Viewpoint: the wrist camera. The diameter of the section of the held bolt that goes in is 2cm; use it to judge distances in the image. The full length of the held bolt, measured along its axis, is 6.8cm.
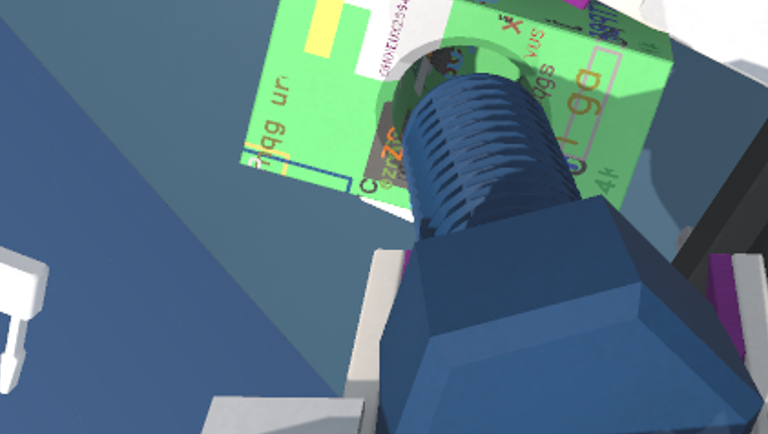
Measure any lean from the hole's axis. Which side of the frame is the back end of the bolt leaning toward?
Right

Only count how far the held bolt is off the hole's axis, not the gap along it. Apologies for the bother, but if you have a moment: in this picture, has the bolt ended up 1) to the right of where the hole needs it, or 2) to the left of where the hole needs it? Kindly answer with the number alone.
1

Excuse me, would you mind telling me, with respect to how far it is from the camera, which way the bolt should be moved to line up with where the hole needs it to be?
Farther from the camera

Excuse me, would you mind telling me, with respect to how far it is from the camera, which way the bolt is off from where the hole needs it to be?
Too near the camera
